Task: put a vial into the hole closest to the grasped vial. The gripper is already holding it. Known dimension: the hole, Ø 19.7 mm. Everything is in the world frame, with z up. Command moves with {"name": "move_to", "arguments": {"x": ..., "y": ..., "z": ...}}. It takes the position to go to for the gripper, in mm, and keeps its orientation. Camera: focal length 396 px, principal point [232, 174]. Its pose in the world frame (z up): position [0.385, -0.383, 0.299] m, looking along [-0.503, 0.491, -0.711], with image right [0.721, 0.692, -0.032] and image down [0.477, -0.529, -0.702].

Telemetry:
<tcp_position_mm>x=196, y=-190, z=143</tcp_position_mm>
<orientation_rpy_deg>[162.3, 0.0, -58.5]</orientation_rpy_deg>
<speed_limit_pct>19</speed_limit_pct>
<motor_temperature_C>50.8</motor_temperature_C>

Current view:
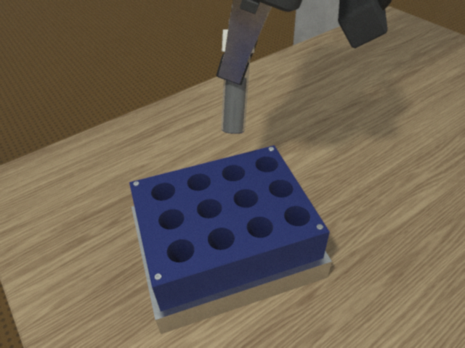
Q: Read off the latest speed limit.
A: 19%
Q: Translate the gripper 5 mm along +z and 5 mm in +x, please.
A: {"name": "move_to", "arguments": {"x": 201, "y": -190, "z": 148}}
